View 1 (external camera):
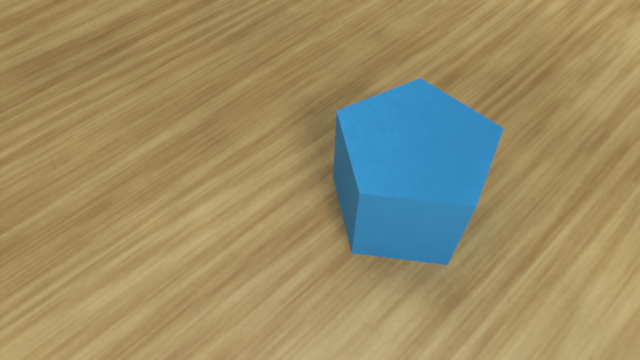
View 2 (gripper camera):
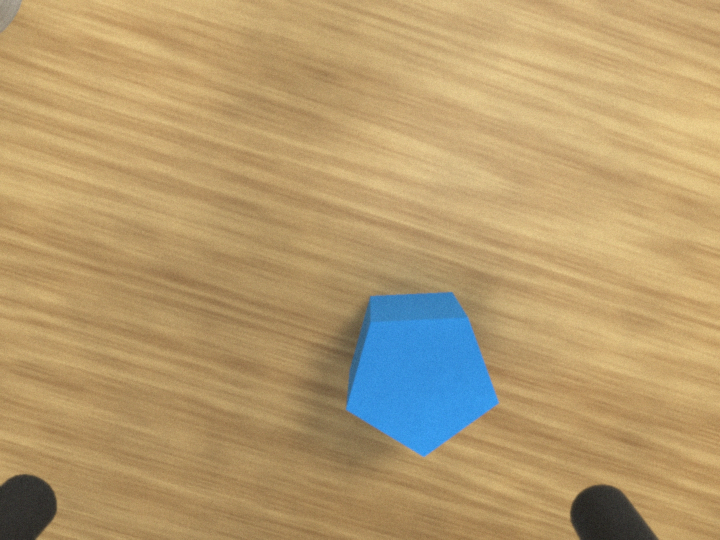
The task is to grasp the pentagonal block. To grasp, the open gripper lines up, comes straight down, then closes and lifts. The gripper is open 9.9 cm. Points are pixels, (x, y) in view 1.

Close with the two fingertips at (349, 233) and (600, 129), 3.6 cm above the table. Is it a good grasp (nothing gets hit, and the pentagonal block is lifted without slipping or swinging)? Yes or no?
No
